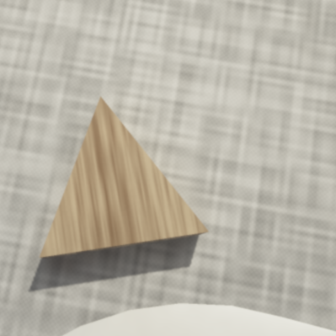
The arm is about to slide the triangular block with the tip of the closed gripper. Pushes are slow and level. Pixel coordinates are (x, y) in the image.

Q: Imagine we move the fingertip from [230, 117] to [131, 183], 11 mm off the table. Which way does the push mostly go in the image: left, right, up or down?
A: left

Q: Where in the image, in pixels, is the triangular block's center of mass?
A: [115, 196]

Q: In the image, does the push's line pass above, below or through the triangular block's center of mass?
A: Through it

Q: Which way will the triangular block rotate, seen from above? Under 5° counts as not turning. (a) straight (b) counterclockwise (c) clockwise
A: a
